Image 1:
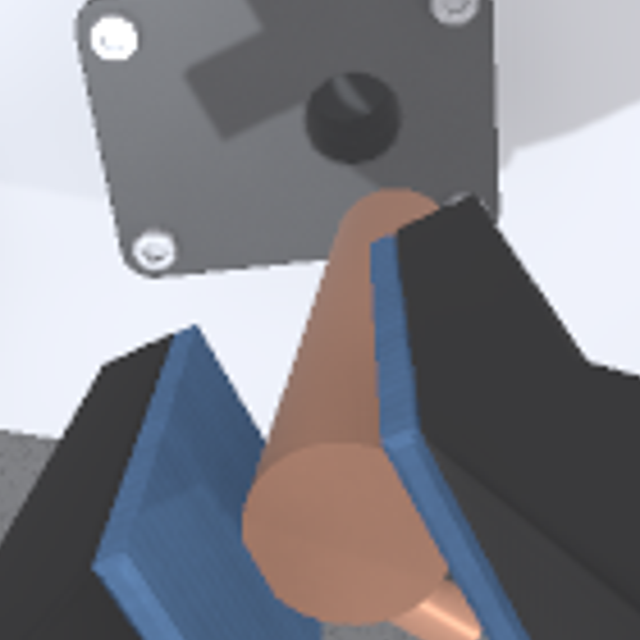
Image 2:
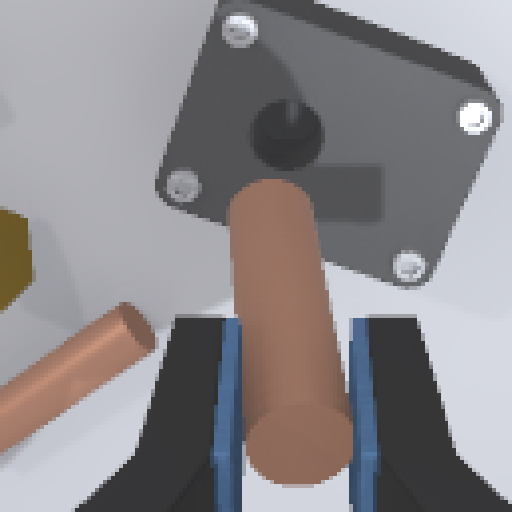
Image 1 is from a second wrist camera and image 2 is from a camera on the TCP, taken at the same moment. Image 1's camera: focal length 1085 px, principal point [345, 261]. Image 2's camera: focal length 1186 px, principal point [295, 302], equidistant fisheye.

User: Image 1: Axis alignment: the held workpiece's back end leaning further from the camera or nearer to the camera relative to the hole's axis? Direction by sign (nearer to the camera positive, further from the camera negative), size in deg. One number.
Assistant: 7.7
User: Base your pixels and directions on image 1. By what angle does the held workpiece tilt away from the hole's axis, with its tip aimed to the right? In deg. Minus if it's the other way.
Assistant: 7.1
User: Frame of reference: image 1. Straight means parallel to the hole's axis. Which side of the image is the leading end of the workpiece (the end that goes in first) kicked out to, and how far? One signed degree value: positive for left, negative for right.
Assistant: -7.1°
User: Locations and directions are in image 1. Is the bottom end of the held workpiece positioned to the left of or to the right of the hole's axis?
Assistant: Right
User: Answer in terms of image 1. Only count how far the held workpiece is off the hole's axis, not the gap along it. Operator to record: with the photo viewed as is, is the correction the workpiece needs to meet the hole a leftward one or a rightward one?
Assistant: Leftward
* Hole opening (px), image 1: [353, 120]
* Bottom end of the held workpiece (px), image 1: [395, 247]
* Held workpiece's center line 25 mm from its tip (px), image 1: [379, 342]
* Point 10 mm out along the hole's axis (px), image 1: [357, 144]
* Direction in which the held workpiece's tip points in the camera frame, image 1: [0.10, -0.34, 0.94]
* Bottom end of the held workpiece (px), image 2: [270, 215]
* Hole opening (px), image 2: [287, 136]
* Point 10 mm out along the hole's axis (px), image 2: [286, 152]
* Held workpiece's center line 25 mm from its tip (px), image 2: [282, 306]
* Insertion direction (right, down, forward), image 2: [0.00, -0.42, 0.91]
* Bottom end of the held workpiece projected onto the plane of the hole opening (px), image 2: [275, 134]
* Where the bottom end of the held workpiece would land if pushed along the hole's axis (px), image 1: [368, 116]
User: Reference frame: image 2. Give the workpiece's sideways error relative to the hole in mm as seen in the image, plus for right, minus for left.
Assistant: -2 mm
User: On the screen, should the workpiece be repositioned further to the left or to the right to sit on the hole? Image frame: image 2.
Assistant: It should be repositioned further to the right.
